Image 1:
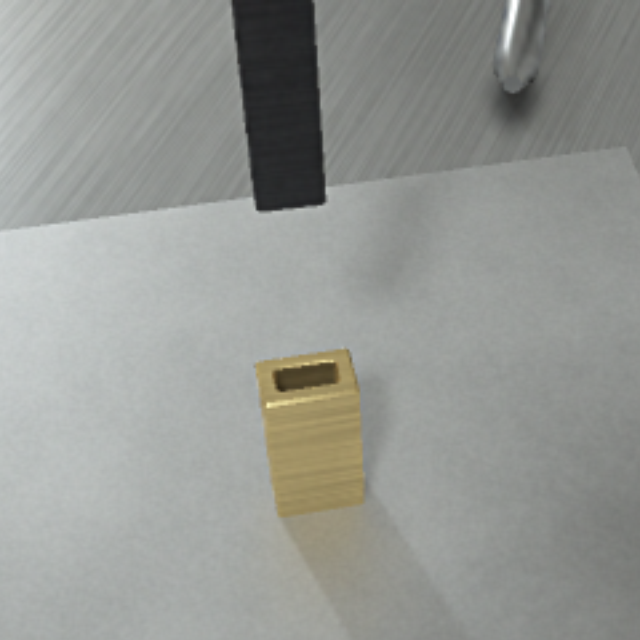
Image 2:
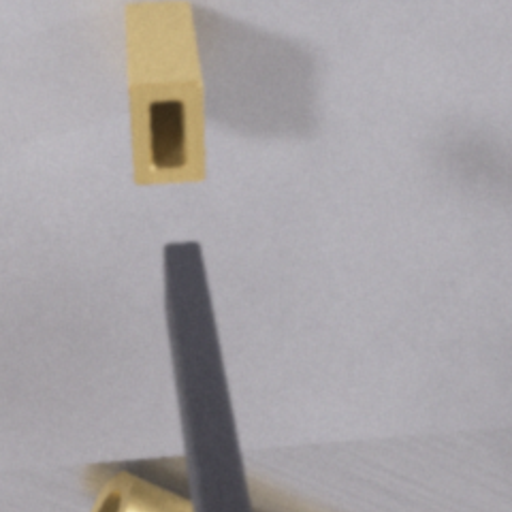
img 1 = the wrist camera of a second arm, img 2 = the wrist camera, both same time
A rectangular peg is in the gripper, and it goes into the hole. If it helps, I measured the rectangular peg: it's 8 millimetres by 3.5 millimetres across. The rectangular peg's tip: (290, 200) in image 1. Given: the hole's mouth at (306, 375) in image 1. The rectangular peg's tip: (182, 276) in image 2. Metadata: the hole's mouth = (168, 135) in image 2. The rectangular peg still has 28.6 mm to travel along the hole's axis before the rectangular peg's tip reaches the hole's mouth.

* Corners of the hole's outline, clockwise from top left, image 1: (272, 369), (336, 359), (341, 381), (277, 391)
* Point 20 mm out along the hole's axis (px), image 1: (296, 258)
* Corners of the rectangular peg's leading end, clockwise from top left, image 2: (162, 241), (200, 238), (201, 310), (164, 313)
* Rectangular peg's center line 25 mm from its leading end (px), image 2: (212, 455)
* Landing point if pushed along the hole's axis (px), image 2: (168, 134)
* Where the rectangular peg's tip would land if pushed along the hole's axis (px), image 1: (305, 375)

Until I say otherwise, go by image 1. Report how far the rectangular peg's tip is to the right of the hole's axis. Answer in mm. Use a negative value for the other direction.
-0.1

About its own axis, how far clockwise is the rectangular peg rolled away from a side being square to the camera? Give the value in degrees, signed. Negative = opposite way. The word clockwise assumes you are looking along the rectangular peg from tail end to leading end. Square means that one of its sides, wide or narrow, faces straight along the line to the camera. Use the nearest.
-5

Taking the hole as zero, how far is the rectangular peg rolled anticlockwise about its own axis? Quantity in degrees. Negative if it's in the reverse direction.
-1

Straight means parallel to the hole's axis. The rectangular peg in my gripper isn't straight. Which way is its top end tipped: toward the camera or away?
Away from the camera.

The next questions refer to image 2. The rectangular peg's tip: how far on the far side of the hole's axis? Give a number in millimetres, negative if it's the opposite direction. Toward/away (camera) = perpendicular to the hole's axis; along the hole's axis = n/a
-0.1
